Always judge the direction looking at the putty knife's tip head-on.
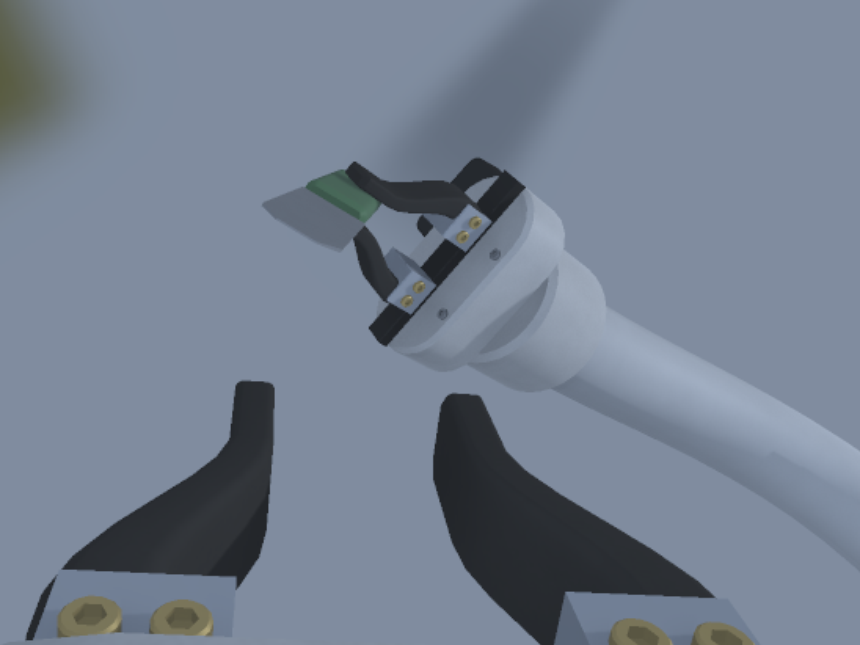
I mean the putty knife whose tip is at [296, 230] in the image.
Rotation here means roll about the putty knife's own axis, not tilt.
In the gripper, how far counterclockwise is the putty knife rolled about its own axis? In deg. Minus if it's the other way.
9

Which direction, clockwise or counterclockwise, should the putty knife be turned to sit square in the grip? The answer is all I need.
Clockwise
